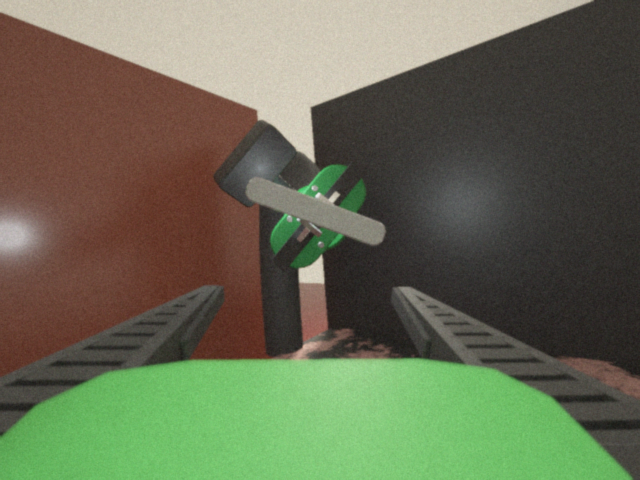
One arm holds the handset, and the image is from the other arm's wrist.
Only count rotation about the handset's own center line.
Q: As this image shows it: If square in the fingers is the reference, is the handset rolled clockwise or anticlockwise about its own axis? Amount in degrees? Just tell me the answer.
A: anticlockwise, 19°
